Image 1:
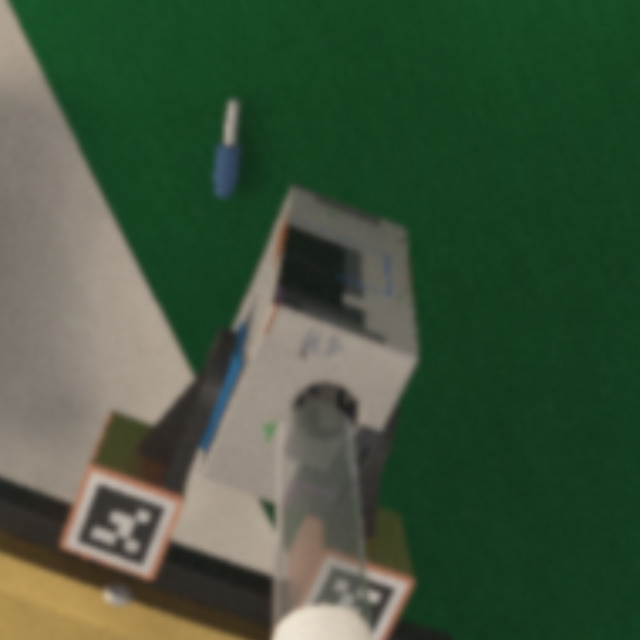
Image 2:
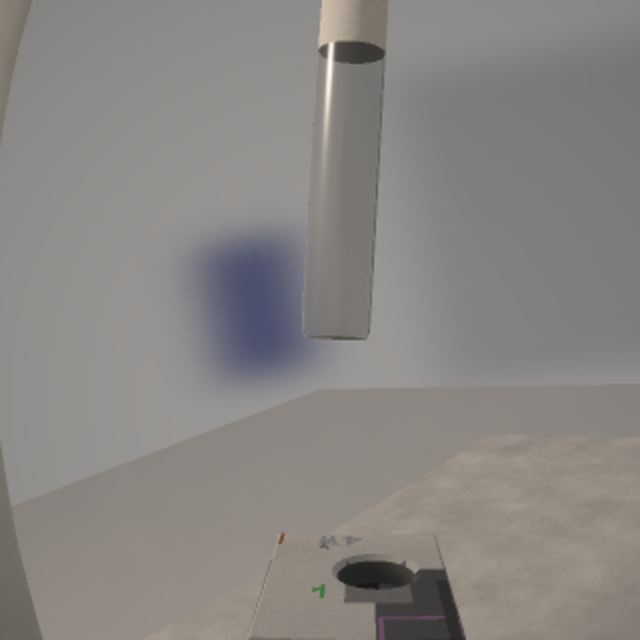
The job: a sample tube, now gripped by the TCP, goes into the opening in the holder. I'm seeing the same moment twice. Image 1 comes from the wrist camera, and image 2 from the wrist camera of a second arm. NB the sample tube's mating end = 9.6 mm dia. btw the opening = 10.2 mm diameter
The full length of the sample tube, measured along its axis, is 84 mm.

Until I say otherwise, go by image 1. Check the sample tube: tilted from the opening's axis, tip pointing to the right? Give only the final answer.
No
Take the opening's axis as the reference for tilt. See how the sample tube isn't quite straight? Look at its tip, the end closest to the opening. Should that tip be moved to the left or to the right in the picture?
Right
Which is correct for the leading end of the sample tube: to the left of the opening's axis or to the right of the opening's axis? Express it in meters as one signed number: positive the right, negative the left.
-0.0013
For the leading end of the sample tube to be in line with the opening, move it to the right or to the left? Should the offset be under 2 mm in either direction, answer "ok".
ok
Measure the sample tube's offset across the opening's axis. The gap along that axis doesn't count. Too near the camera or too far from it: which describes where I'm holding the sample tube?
Too near the camera.
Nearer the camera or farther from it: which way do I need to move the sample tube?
Farther from it.
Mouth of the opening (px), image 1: (325, 414)
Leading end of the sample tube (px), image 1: (315, 431)
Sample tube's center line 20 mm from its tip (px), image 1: (318, 520)
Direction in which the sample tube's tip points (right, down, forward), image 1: [-0.03, -0.42, 0.91]
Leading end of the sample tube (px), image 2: (335, 337)
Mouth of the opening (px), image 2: (376, 570)
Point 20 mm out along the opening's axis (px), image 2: (378, 421)
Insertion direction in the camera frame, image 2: [-0.01, 0.99, 0.16]
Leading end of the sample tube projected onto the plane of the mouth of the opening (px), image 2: (335, 536)
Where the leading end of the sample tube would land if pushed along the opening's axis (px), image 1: (322, 333)
